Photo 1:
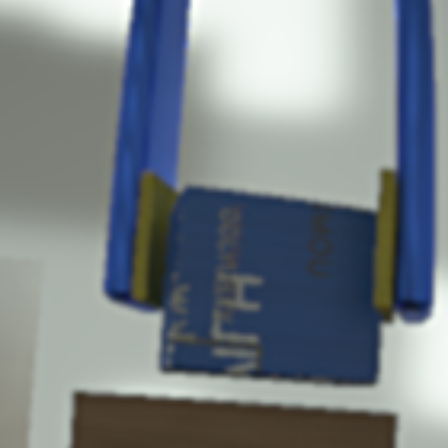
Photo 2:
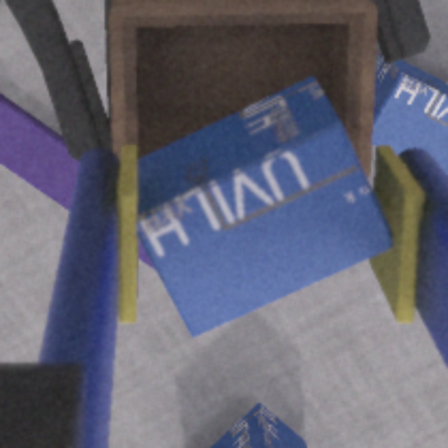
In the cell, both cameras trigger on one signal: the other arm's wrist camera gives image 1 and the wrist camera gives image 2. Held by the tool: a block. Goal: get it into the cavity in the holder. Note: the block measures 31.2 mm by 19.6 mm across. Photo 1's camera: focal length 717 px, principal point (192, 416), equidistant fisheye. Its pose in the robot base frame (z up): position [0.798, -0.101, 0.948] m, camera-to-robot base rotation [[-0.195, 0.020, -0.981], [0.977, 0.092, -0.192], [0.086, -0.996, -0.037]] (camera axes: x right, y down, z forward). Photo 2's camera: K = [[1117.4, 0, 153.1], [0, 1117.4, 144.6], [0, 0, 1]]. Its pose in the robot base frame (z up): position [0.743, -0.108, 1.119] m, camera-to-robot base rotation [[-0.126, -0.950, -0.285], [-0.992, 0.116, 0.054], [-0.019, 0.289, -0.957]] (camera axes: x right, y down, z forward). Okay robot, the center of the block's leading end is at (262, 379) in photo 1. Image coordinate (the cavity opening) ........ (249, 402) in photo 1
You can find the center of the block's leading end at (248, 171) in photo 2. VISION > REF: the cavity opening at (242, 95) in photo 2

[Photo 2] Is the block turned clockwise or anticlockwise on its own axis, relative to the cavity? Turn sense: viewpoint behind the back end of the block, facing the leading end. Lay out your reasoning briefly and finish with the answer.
Across its leading end, its midline runs from (163, 211) to (335, 131)
Matched to the cavity, that would run from (153, 173) to (343, 170)
So it's rolled about 25° anticlockwise
Answer: anticlockwise

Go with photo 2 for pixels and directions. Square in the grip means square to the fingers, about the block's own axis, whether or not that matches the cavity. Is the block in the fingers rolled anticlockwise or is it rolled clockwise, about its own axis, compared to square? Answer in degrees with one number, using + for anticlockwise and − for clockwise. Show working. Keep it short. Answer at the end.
Across its leading end, its midline runs from (163, 211) to (335, 131)
Square in the fingers, that would run from (153, 171) to (343, 171)
So it's rolled about 27° anticlockwise
Answer: 27

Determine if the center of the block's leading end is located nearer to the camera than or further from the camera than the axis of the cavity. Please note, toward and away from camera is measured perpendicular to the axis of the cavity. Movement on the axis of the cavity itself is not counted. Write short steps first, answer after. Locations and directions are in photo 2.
Photo 2: leading end at (248, 171), cavity at (242, 95)
Photo 1: leading end at (262, 379), cavity at (249, 402)
Let g be the gap along the axis, d the offset away from photo 2's camera, and s the offset to the right in photo 2
s ≈ -2.4 mm
In photo 2 it looks 11.8 mm out along the axis: 0.26 g + 0.97 d + 0.03 s = 11.8
In photo 1 it looks 3.7 mm out along the axis: 1.0 g + 0.01 d = 3.7
Solving: g = 3.6 mm, d = 11.3 mm
Answer: further

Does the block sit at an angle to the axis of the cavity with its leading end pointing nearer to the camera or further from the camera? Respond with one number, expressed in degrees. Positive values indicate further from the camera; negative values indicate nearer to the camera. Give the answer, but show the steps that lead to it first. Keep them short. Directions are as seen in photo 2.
If it were straight, the block would be seen about 19° from end-on
It's seen about 19° from end-on
Its back end leans 19 - 19 = 0°
Answer: 0
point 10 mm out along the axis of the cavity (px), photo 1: (253, 331)
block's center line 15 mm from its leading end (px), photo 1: (268, 284)
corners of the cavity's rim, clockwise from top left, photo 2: (135, 29), (351, 25), (346, 159), (138, 163)
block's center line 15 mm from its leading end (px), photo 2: (256, 204)
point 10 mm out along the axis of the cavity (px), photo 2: (247, 112)
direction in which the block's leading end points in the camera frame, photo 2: [0.00, -0.29, 0.96]
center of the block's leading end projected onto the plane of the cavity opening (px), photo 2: (246, 164)
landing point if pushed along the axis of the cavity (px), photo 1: (261, 402)

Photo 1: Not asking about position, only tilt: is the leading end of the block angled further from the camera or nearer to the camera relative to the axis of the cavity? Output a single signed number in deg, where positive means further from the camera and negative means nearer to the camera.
0
